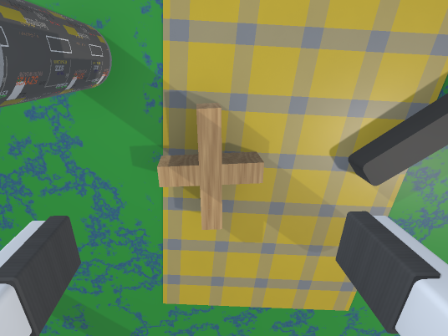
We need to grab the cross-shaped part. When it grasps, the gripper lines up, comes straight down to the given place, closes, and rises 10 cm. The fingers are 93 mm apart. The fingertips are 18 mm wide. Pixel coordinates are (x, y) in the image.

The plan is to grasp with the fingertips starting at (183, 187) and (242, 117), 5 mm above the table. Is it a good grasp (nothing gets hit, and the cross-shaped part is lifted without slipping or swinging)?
Yes
